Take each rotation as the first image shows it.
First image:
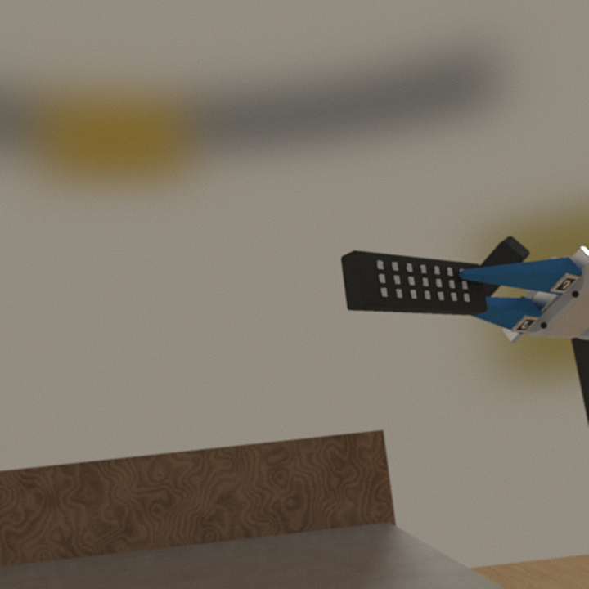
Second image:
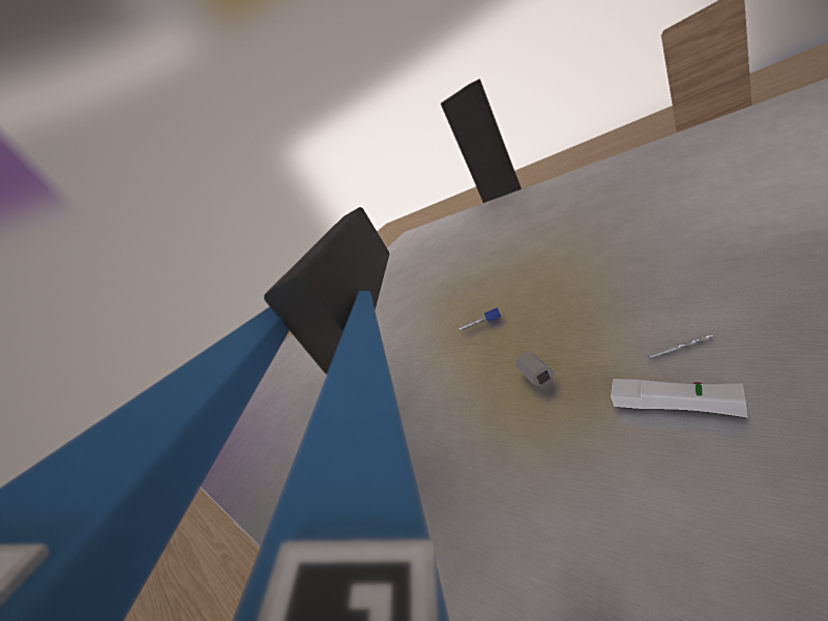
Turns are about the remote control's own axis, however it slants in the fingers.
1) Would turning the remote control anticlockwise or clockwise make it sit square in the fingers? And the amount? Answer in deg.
30° anticlockwise
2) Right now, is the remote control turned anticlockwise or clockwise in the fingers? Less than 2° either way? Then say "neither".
clockwise
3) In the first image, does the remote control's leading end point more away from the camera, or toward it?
toward
